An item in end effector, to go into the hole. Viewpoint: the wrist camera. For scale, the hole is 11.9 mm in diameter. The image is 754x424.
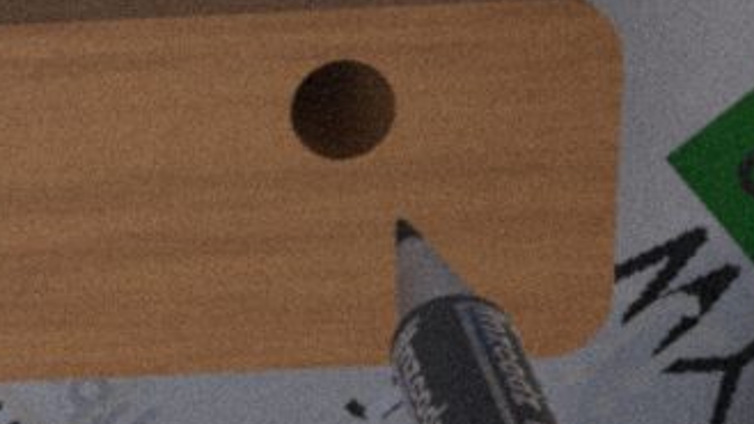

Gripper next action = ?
Tilt the item's tail end 9° toward the top of the picture, pivoting on its leading end. Shift the item 0.003 m right and 0.001 m toward the bottom of the picture. Then push it straight in.
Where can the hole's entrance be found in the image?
(342, 110)
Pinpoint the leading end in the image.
(401, 223)
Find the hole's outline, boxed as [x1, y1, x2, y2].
[290, 60, 395, 160]
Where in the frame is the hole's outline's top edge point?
(346, 59)
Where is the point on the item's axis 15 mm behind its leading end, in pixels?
(435, 305)
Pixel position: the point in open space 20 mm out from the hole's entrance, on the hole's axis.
(383, 170)
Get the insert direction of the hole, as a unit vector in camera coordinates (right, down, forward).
[0.00, -0.27, 0.96]
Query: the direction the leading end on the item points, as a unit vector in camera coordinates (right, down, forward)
[0.02, -0.41, 0.91]
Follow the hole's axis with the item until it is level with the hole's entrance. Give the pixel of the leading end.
(320, 100)
